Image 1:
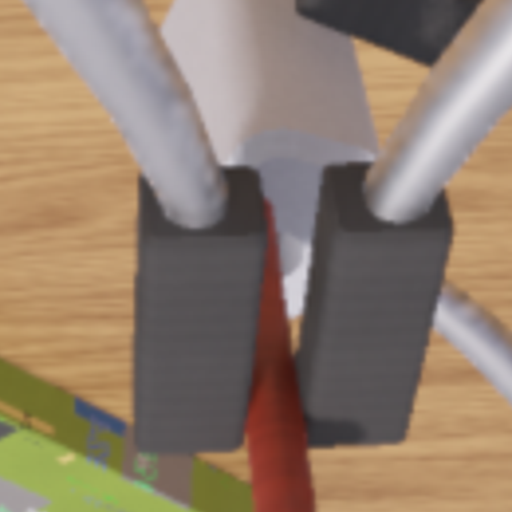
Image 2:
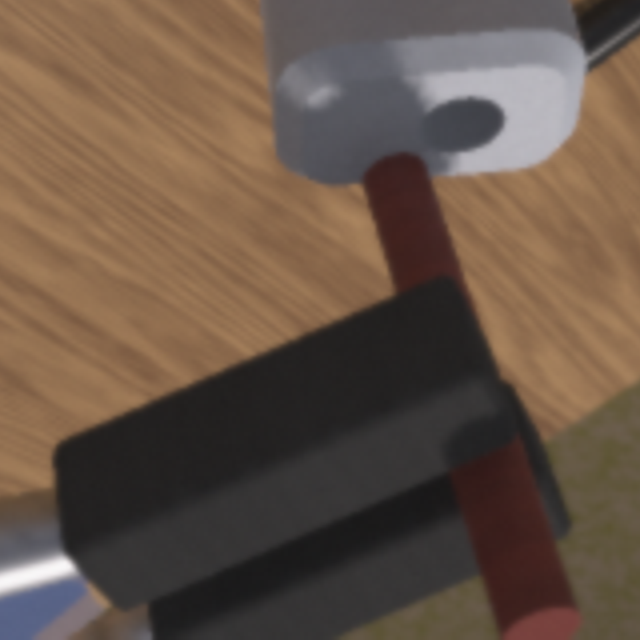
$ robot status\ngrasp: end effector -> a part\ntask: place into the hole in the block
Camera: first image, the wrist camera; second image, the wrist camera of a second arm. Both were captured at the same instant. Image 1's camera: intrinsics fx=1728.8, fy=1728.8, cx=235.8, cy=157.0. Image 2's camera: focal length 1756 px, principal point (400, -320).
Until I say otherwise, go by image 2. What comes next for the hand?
Tilt the part's tail end 7° to the left, pivoting on its tip. Shift the part 5 mm to the right and 3 mm toward the viewer. Then guide it straight in.
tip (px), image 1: (246, 211)
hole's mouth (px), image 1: (270, 256)
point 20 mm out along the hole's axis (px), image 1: (298, 433)
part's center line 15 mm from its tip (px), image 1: (265, 356)
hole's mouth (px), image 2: (462, 125)
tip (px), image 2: (394, 175)
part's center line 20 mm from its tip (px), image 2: (481, 445)
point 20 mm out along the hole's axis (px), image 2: (521, 407)
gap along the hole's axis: 0 mm
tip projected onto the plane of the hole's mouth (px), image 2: (393, 170)
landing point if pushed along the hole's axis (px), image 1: (246, 208)
